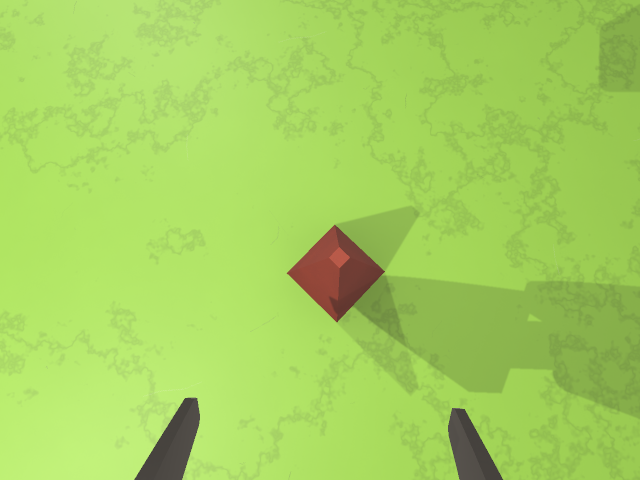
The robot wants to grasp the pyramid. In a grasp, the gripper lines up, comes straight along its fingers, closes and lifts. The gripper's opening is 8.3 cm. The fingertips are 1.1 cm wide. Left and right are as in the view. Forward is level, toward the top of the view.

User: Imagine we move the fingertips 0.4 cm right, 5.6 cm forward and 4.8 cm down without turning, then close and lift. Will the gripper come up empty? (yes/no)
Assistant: no
